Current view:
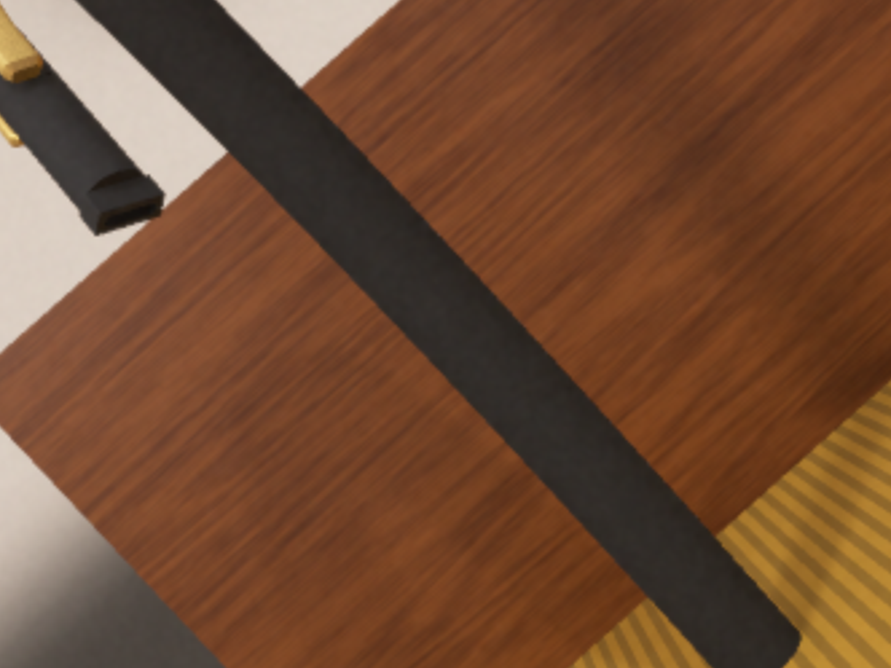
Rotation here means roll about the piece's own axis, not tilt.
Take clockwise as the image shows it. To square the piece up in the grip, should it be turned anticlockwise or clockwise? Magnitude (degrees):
anticlockwise, 9°
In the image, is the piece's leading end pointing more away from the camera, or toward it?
toward
